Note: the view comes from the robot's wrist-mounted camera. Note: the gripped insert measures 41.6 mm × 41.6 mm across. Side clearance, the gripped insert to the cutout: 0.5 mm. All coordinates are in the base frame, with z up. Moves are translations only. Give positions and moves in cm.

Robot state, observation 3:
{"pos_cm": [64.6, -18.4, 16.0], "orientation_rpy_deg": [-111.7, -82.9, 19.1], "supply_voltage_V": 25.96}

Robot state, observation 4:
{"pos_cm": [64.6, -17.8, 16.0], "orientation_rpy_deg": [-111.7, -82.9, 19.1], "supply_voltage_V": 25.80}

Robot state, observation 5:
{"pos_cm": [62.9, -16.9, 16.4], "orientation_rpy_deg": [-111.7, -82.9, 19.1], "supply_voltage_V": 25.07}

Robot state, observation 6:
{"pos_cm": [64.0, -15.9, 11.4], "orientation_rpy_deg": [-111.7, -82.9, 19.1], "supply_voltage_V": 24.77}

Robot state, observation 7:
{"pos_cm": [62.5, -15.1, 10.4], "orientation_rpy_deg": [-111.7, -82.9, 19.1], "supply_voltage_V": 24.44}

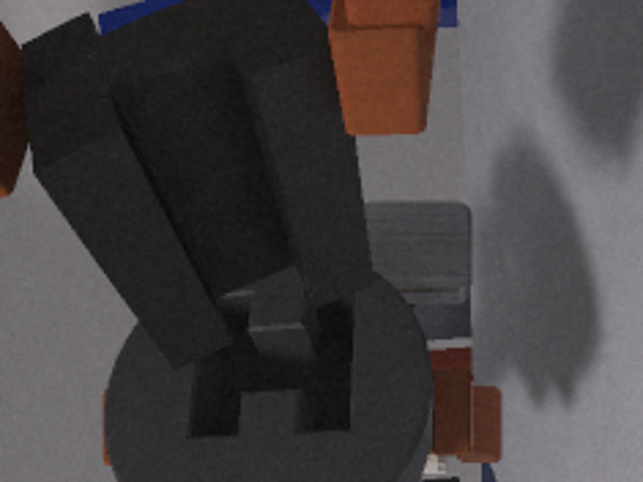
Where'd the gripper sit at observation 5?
[62.9, -16.9, 16.4]
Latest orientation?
[-111.7, -82.9, 19.1]
